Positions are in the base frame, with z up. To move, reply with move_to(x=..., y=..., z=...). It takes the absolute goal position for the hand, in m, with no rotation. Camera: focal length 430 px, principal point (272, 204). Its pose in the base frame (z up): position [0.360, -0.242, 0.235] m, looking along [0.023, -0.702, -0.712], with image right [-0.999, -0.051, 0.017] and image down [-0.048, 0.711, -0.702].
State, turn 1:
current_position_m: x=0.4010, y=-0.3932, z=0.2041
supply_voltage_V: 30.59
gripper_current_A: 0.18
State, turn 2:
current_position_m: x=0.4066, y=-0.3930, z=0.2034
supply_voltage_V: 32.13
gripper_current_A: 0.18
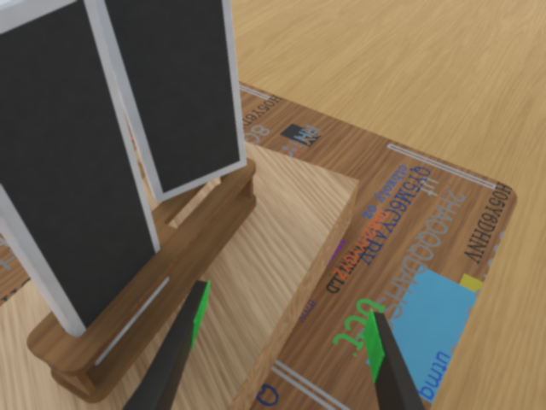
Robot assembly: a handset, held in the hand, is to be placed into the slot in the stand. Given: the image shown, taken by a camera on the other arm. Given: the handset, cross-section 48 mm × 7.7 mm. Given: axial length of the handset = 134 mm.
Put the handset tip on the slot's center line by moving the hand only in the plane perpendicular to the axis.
move_to(x=0.4063, y=-0.3886, z=0.2034)
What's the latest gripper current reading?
0.18 A
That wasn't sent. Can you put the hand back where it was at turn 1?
move_to(x=0.4010, y=-0.3932, z=0.2041)
